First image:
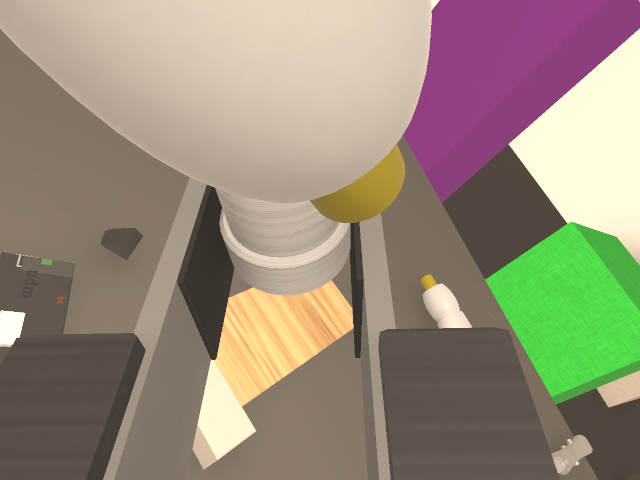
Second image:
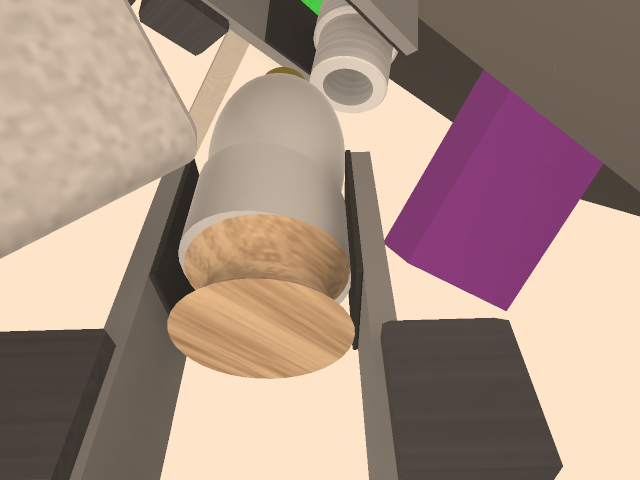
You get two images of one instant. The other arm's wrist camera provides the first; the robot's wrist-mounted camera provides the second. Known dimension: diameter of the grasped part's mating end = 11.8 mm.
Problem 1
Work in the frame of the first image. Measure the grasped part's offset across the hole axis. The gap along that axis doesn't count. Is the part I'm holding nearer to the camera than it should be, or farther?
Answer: It's nearer than it should be.

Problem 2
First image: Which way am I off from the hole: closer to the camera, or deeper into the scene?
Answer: Closer to the camera.

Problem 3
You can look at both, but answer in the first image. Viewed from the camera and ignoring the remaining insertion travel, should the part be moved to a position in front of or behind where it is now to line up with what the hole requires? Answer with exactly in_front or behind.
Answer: behind

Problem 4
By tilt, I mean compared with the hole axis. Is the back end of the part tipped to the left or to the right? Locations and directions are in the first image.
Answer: left

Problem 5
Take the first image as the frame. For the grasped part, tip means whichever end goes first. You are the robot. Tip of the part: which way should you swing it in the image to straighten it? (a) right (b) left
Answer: b

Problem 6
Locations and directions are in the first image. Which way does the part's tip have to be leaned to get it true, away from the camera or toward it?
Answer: Toward

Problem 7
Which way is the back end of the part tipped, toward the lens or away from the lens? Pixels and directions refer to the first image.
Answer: Toward the lens

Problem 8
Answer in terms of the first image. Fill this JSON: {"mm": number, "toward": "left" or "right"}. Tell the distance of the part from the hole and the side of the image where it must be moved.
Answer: {"mm": 10.5, "toward": "left"}

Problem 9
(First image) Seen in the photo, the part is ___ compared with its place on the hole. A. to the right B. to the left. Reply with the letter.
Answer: A
